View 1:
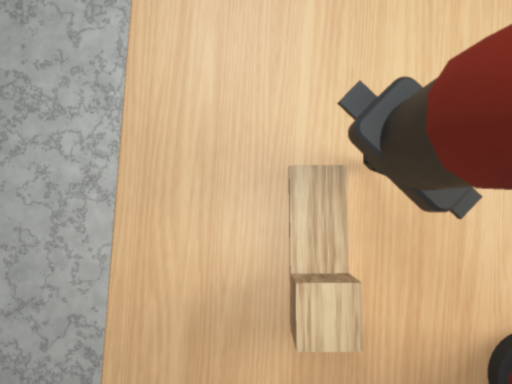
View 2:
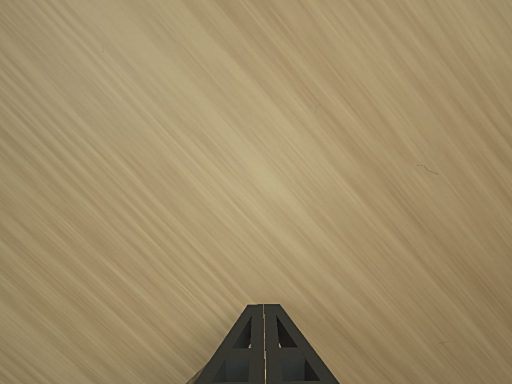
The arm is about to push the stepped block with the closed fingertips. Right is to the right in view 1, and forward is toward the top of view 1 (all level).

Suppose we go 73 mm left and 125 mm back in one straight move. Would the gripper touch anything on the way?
Yes.
